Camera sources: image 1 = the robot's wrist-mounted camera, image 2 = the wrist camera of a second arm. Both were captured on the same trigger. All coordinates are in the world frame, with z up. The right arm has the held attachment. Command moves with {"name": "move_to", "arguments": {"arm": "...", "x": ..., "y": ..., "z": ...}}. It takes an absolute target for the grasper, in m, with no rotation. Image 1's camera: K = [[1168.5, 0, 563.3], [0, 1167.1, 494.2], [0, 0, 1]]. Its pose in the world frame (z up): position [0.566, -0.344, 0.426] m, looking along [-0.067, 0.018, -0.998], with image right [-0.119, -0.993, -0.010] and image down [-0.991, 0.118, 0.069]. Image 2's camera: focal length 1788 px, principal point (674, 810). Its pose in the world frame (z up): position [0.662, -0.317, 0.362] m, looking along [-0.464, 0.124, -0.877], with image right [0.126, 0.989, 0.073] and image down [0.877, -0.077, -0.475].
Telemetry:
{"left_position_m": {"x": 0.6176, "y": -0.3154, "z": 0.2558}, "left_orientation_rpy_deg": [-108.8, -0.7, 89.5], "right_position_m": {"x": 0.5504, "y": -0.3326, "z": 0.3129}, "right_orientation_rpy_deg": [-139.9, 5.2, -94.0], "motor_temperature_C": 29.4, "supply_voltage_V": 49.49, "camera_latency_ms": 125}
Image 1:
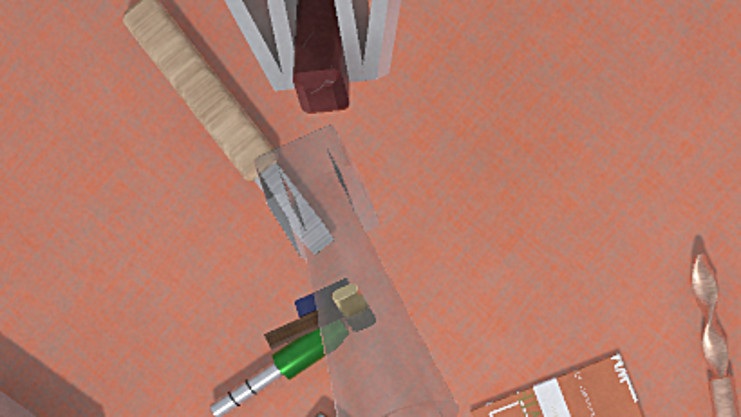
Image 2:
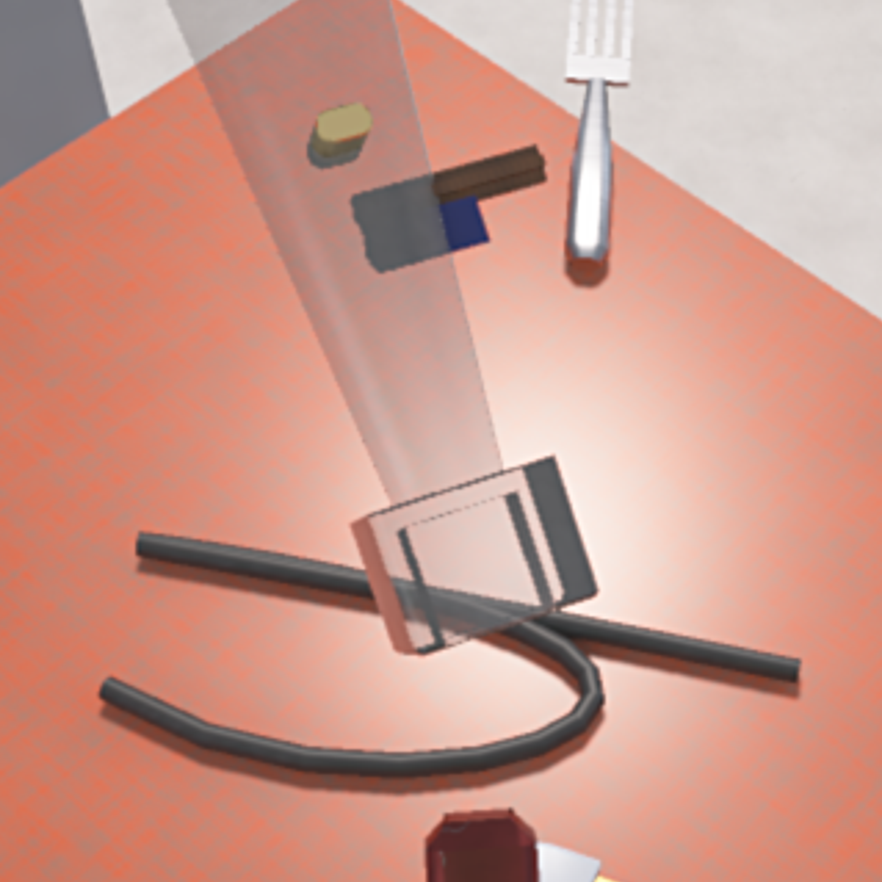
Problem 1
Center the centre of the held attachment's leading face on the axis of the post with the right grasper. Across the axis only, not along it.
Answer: {"name": "move_to", "arguments": {"arm": "right", "x": 0.5520, "y": -0.3344, "z": 0.3150}}
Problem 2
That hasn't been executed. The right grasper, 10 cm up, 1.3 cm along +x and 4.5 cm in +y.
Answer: {"name": "move_to", "arguments": {"arm": "right", "x": 0.5634, "y": -0.2876, "z": 0.4129}}
